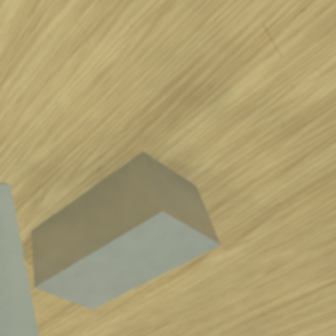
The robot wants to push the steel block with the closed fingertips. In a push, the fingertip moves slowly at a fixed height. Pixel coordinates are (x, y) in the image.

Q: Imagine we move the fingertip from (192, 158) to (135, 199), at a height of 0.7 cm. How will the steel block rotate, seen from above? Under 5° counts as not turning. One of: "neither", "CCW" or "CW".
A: neither
